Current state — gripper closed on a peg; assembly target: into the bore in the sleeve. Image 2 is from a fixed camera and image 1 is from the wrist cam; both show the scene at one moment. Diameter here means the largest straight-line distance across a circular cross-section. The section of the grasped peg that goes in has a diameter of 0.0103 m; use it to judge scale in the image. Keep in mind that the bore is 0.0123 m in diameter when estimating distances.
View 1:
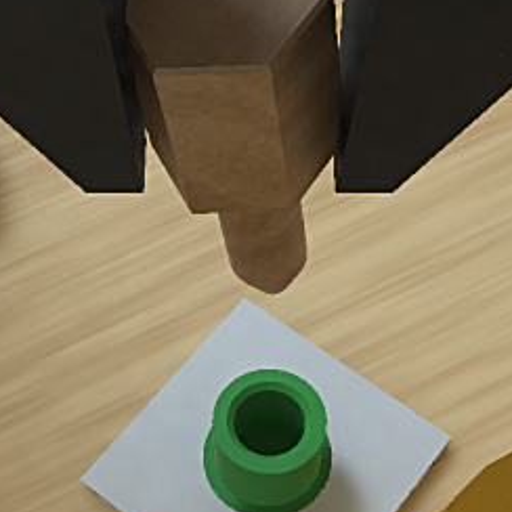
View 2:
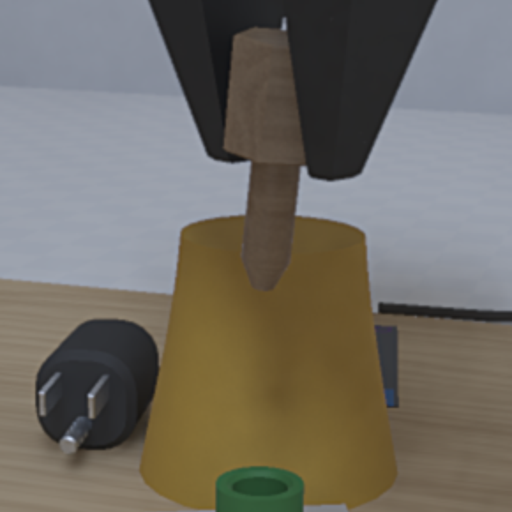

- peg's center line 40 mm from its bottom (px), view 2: [283, 96]
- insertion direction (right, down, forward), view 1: [0.00, 0.47, 0.88]
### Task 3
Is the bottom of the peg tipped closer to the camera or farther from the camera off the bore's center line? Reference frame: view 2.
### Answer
farther
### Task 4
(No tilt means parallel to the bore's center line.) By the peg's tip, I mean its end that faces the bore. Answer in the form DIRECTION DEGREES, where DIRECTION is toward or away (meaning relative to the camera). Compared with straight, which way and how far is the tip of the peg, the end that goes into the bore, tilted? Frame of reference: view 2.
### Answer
away 5
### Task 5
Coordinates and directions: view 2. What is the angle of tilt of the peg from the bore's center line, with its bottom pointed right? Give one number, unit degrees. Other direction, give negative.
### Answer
-5
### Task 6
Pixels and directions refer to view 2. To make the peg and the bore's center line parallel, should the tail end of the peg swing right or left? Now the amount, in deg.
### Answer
left, 5°
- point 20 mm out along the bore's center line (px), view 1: [272, 366]
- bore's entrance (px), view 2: [259, 482]
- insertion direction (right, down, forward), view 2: [-0.03, 0.96, 0.29]
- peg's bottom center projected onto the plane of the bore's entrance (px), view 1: [266, 415]
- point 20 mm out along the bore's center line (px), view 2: [261, 396]
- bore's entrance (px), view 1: [269, 420]
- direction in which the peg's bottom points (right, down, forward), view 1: [0.13, 0.48, 0.87]
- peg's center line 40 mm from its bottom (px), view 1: [234, 76]
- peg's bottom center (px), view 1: [273, 279]
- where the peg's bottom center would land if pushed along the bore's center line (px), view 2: [259, 484]
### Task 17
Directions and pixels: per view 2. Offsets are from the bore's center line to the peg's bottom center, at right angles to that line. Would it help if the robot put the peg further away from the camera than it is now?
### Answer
Yes
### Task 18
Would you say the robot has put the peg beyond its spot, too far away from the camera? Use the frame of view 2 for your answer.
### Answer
No
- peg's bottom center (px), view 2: [262, 286]
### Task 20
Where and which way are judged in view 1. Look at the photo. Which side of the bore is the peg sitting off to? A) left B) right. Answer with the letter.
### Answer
A
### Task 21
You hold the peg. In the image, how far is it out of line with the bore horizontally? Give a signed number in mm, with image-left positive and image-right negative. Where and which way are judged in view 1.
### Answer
+1 mm
